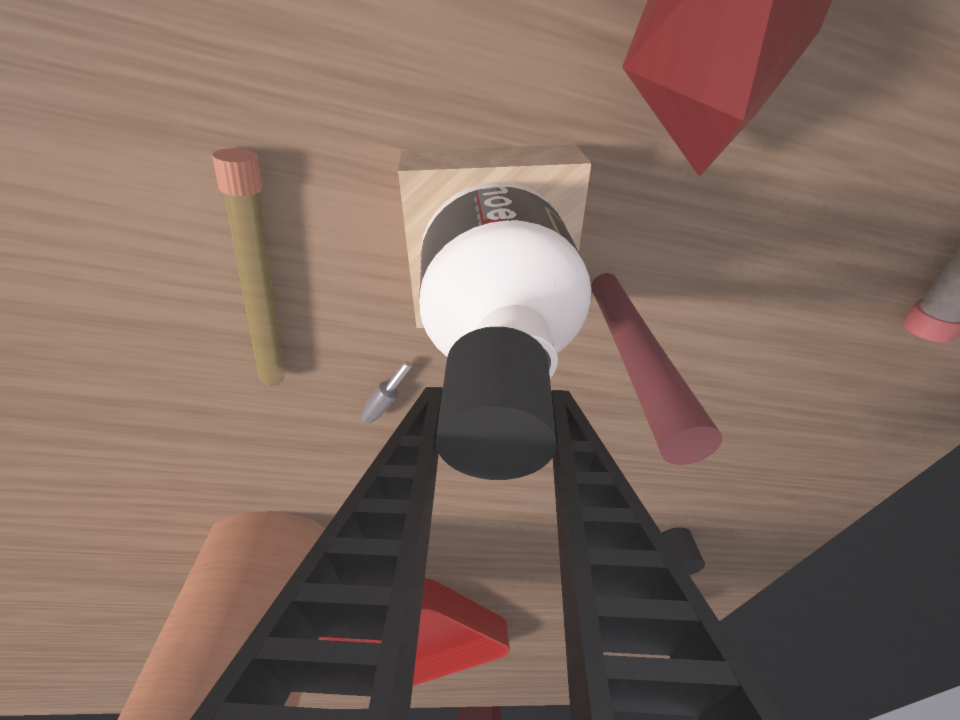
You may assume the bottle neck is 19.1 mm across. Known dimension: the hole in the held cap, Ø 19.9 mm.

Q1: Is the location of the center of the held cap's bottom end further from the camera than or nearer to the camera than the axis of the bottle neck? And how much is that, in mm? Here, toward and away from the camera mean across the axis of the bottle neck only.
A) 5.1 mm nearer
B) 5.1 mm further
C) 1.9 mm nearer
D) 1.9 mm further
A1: A
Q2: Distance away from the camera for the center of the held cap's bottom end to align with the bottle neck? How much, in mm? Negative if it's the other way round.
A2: 5.1
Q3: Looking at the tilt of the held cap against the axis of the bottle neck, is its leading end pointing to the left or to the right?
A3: Right
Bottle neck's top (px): (519, 366)
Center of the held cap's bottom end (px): (497, 365)
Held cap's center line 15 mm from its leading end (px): (496, 415)
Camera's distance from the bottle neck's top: 11.4 cm
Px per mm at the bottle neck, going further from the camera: 3.0
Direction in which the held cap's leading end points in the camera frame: [0.05, -0.67, 0.74]
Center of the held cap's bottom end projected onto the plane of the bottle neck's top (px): (495, 354)
